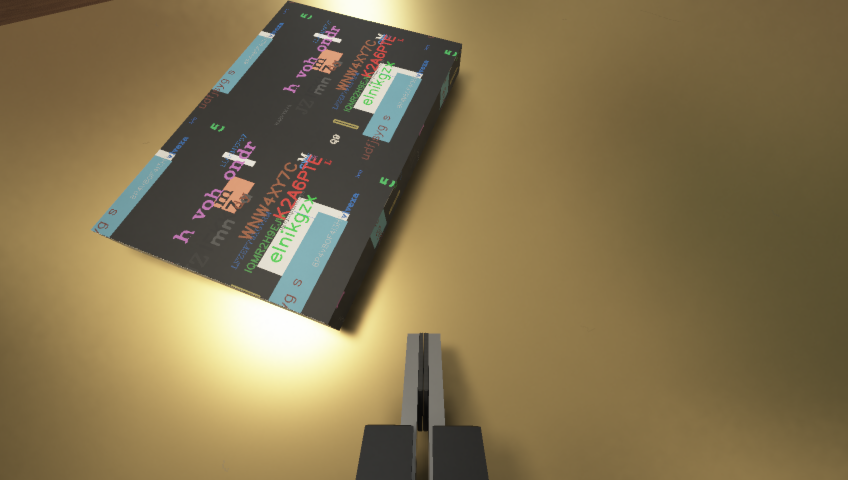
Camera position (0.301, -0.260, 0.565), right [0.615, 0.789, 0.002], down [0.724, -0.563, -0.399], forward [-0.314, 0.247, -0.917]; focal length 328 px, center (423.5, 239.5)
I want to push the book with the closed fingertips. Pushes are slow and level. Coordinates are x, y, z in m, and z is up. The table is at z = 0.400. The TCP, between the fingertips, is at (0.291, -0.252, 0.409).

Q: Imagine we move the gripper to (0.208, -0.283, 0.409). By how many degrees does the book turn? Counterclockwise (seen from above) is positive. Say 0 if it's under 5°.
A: -21

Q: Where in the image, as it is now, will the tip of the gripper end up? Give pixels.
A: (273, 256)

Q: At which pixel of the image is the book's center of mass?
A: (309, 136)
